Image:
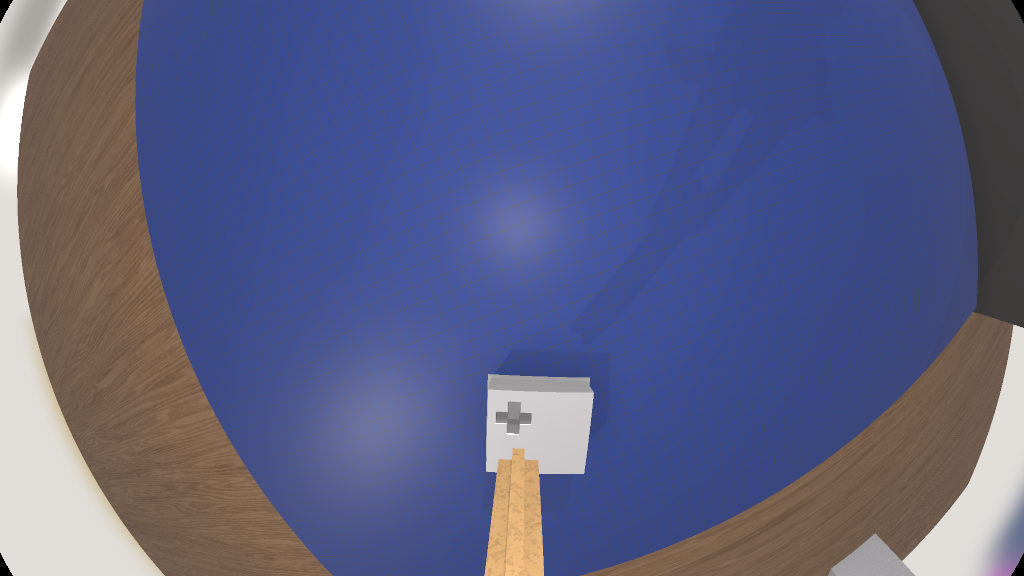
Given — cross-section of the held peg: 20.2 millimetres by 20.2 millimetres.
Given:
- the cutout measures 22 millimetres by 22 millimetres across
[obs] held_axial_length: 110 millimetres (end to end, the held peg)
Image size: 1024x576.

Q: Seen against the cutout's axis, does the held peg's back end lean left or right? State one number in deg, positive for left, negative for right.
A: 1
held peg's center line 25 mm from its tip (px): x=517, y=494
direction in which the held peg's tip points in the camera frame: [0.03, -0.14, 0.99]
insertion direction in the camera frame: [0.02, -0.04, 1.00]
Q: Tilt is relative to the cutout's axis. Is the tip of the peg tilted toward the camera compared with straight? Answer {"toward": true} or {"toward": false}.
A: {"toward": true}
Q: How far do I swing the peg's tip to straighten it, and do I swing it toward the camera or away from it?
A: 6°, away from the camera
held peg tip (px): x=518, y=463
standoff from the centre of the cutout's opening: 45 mm
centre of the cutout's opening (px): x=513, y=418
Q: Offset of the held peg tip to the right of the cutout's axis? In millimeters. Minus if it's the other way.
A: 3
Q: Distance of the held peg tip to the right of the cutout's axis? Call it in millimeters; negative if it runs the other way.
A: 3
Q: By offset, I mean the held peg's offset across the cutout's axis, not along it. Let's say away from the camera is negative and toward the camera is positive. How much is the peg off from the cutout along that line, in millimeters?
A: -7 mm
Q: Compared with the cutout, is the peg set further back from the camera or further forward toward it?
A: Further back
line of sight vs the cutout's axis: 23°
